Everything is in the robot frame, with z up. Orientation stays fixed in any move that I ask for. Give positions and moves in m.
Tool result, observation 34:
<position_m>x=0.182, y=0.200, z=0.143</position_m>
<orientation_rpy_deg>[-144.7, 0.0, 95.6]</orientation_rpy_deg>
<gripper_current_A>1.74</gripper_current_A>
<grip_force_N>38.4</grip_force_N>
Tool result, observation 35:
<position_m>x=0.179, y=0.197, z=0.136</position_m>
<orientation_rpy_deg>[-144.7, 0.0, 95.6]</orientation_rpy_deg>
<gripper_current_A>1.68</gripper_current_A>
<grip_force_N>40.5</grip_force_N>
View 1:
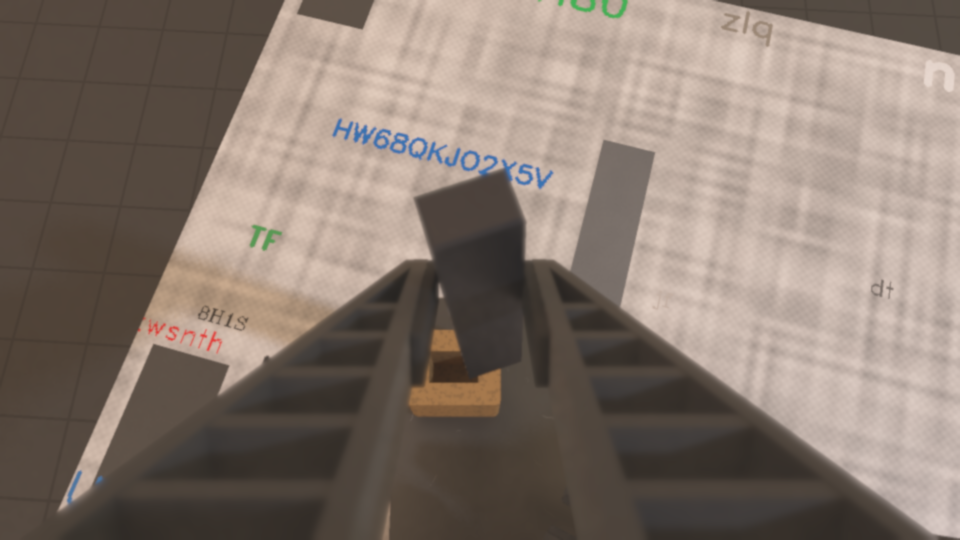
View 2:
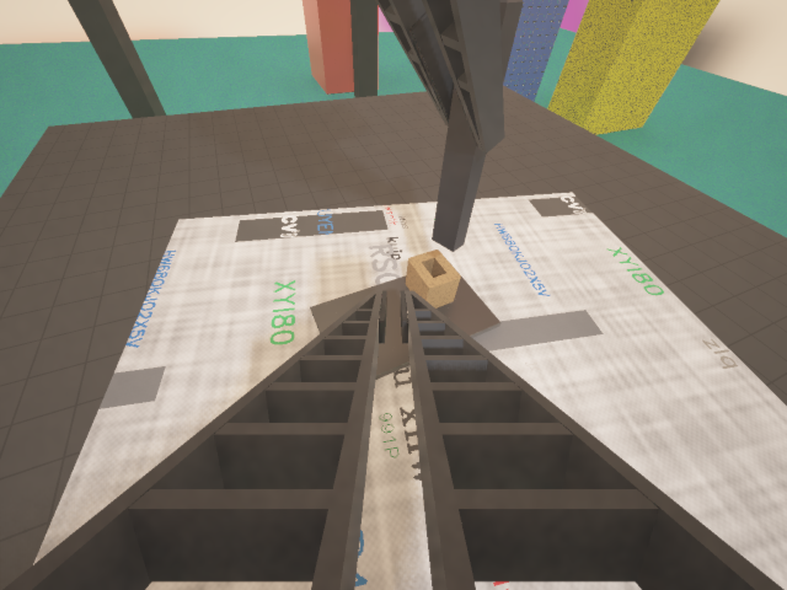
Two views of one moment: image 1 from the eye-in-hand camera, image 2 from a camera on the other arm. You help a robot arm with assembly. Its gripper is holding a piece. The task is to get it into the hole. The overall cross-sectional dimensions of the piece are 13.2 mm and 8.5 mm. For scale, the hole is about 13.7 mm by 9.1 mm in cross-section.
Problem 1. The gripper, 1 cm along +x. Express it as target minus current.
x=0.010, y=0.000, z=0.000
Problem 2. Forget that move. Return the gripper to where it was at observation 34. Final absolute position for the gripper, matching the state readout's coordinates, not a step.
x=0.182, y=0.200, z=0.143
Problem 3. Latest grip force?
40.5 N
